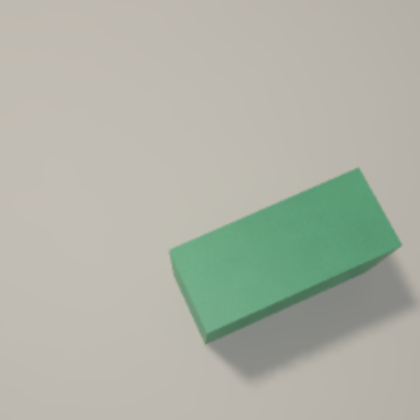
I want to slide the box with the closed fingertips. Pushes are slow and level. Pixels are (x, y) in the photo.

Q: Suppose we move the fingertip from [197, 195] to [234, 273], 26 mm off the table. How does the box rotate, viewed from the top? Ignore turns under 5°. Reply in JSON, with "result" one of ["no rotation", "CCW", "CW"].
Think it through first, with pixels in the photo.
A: In the photo, it goes mostly down.
The center of mass is at [276, 262]. Projected to the push's height, it's at [279, 257].
The push's line passes left of the center of mass.
Pushing down, left of the center of mass, turns it counterclockwise.
Answer: {"result": "CCW"}
